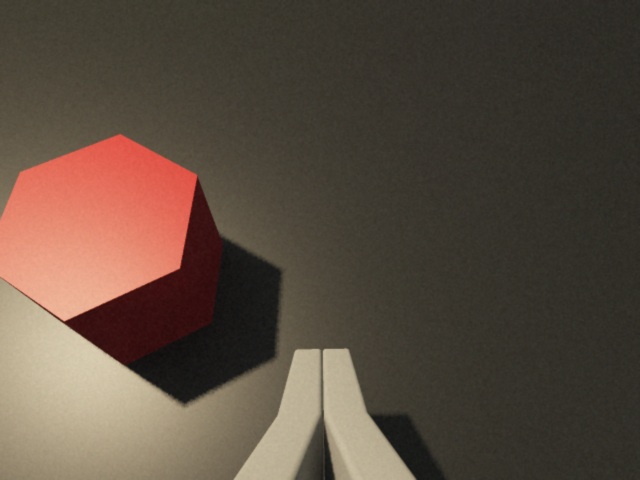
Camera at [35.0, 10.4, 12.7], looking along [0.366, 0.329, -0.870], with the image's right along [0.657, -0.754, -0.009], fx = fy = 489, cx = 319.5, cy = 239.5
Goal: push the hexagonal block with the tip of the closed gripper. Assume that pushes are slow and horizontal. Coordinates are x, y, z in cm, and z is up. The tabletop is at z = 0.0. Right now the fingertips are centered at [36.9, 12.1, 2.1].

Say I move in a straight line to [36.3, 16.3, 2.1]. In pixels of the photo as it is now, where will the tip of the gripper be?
[172, 283]

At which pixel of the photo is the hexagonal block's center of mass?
[122, 252]

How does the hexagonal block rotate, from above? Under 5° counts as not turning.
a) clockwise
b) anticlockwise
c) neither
c
